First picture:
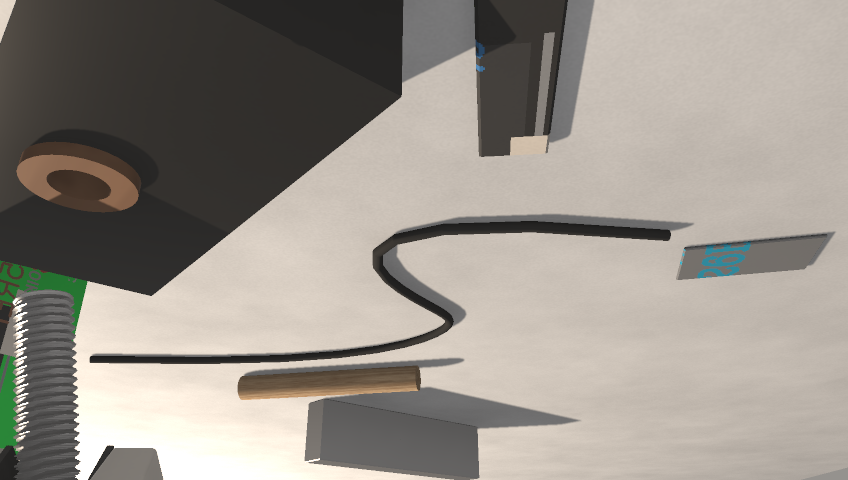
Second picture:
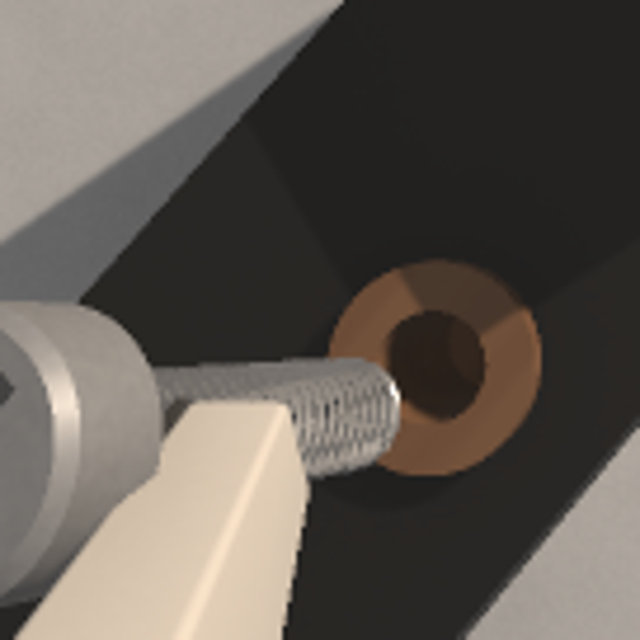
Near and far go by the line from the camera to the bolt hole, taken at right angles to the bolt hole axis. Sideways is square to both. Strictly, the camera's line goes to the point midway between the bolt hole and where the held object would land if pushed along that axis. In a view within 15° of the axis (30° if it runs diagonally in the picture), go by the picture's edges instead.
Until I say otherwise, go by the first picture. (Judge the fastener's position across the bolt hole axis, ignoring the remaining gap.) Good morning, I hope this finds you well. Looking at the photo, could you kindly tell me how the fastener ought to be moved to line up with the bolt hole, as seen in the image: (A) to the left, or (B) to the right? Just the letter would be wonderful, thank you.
B
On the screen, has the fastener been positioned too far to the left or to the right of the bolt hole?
It has been positioned too far to the left.
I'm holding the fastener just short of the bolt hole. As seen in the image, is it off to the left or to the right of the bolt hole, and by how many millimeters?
To the left, 0.7 mm
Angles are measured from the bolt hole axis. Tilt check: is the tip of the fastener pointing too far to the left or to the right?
left
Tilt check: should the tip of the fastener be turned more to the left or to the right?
right
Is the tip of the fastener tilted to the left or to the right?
The tip is tilted to the left.
